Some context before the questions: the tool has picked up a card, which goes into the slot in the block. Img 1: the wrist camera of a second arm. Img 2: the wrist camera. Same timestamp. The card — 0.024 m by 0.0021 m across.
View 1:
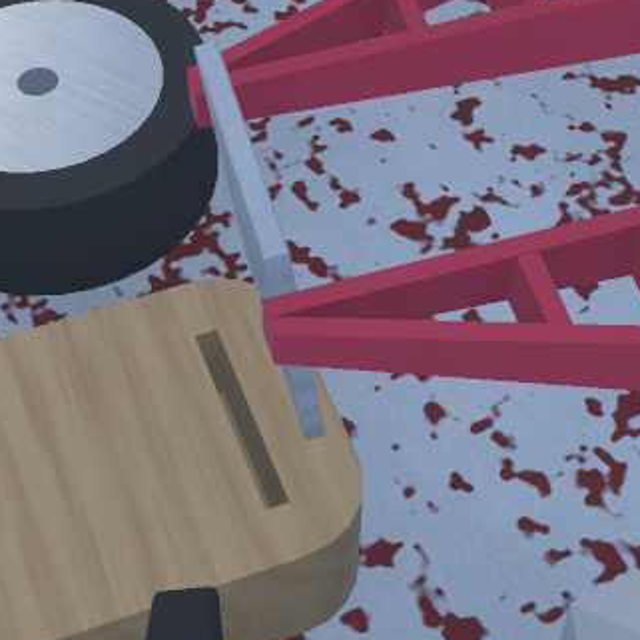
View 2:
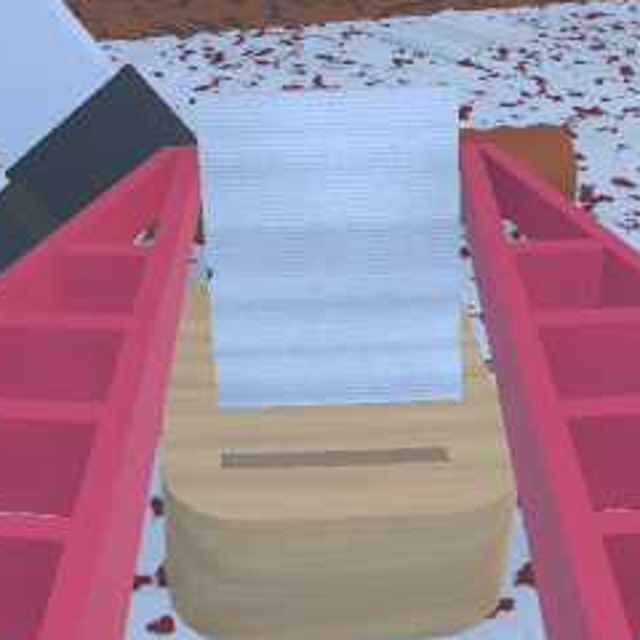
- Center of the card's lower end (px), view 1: (284, 341)
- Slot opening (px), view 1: (239, 415)
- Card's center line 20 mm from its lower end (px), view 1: (258, 228)
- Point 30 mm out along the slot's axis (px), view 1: (223, 235)
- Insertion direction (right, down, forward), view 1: [0.02, 0.58, 0.82]
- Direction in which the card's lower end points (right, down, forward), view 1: [0.12, 0.49, 0.86]
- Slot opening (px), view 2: (335, 458)
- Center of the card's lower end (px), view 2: (339, 400)
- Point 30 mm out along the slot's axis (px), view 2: (344, 214)
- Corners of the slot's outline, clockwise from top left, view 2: (221, 453), (445, 446), (449, 460), (221, 468)
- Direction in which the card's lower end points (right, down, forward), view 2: [0.04, 0.98, 0.17]
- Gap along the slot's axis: 12 mm
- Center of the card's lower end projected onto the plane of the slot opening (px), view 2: (335, 489)
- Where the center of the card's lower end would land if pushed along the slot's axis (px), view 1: (286, 404)
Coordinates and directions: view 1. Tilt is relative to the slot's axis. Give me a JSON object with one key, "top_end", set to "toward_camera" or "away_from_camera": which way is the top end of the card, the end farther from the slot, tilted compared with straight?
{"top_end": "toward_camera"}
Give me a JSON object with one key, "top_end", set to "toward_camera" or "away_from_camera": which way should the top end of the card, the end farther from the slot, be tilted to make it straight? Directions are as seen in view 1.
{"top_end": "away_from_camera"}
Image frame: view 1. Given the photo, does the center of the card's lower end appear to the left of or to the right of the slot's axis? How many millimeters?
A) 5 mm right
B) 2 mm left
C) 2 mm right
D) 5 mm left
A
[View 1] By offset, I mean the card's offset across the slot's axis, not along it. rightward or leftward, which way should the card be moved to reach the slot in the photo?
leftward
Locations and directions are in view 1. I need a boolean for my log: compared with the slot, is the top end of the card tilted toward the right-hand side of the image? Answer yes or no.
no
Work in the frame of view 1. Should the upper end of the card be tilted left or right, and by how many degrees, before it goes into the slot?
Right, 6 degrees
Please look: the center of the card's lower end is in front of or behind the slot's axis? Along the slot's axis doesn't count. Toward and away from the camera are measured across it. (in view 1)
Behind
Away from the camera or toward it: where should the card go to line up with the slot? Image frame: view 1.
Toward it
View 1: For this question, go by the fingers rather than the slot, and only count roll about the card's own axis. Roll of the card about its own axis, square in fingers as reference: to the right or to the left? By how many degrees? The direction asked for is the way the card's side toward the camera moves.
0 degrees
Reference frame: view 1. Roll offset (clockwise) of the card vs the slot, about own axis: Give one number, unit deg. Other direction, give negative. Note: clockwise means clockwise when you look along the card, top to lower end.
5
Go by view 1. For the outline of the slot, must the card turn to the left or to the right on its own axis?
Right
